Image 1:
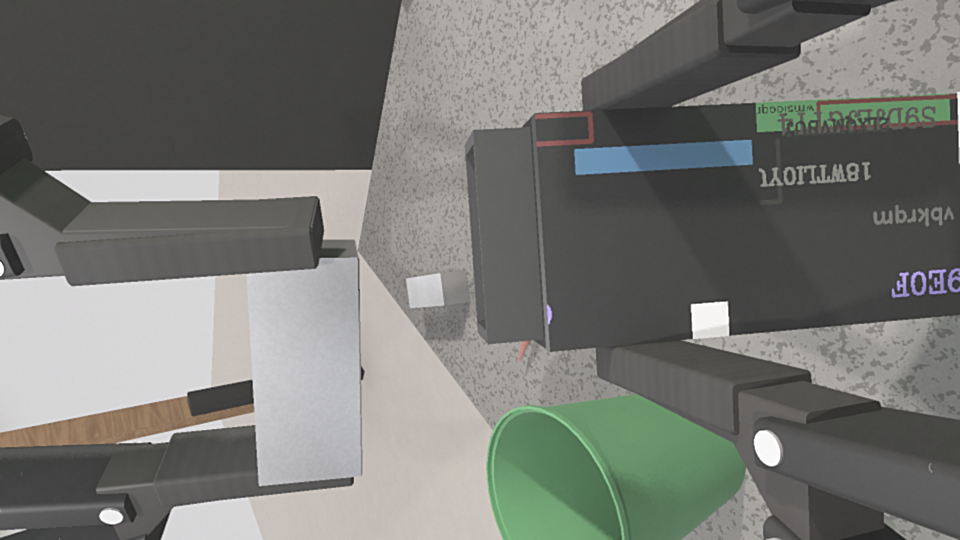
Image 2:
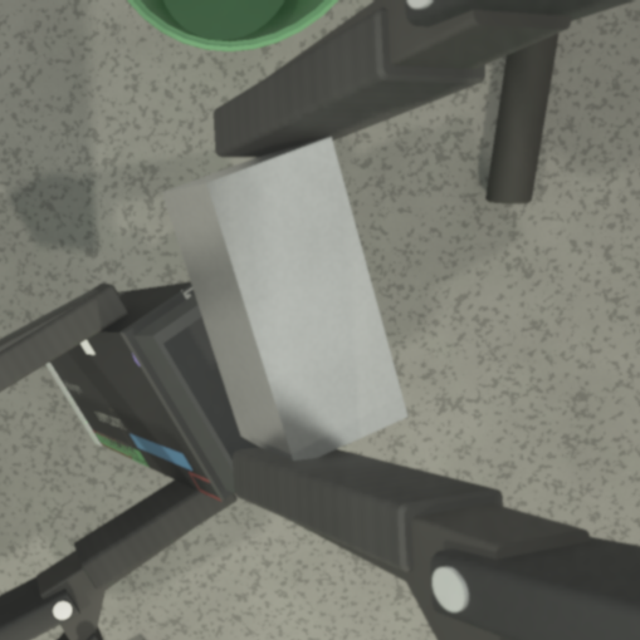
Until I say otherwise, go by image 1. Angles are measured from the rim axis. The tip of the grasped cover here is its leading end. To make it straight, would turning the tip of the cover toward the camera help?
Yes
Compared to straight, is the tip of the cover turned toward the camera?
No
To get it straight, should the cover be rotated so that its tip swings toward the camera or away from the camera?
Toward the camera
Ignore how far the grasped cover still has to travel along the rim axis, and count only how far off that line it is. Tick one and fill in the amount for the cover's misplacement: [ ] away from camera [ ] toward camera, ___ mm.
Away from camera, 4.1 mm
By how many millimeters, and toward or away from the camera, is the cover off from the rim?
4.1 mm away from the camera.
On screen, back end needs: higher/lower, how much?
Lower, 3°
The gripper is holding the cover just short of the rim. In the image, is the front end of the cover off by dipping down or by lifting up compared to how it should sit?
down
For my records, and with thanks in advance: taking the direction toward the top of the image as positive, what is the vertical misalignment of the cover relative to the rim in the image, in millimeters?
-22.4 mm
